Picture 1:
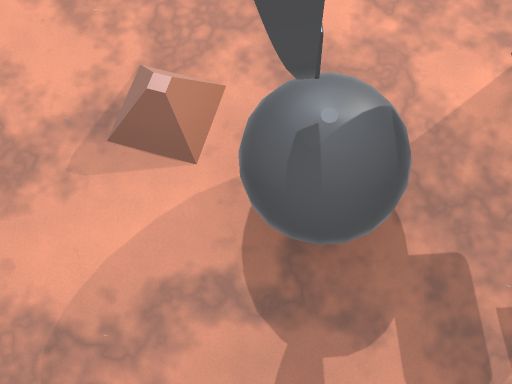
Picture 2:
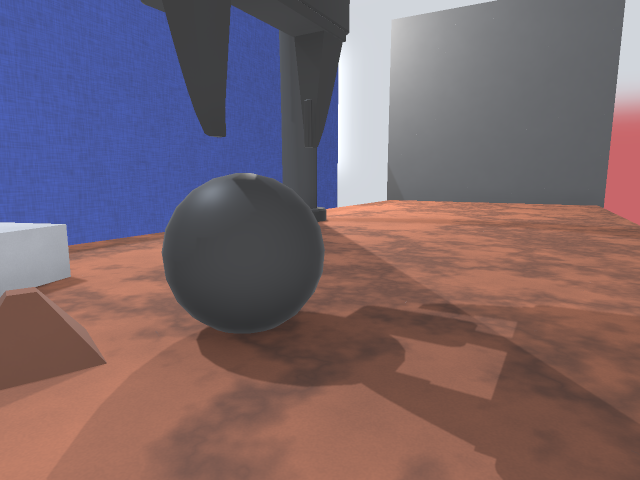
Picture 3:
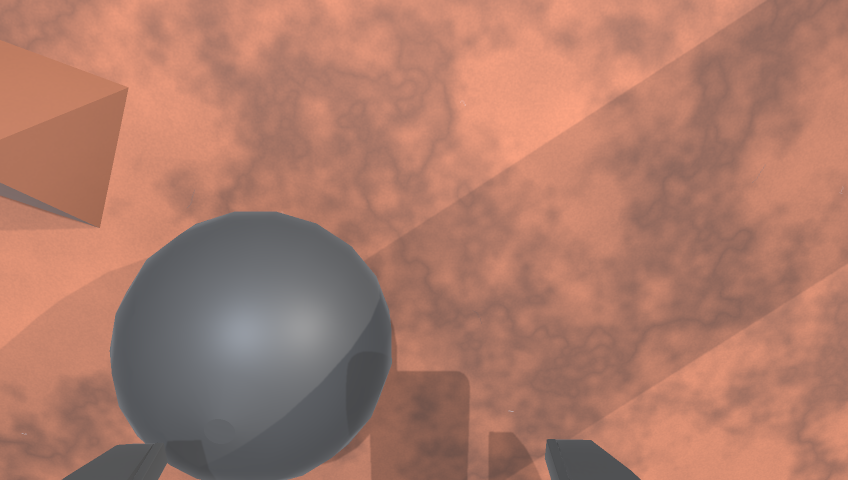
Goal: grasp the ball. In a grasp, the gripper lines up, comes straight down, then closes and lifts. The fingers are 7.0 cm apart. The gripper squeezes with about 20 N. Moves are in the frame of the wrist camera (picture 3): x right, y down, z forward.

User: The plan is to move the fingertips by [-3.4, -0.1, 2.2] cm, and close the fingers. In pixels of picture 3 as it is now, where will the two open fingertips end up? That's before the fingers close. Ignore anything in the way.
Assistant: [58, 410] and [375, 407]

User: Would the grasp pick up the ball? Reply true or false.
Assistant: false
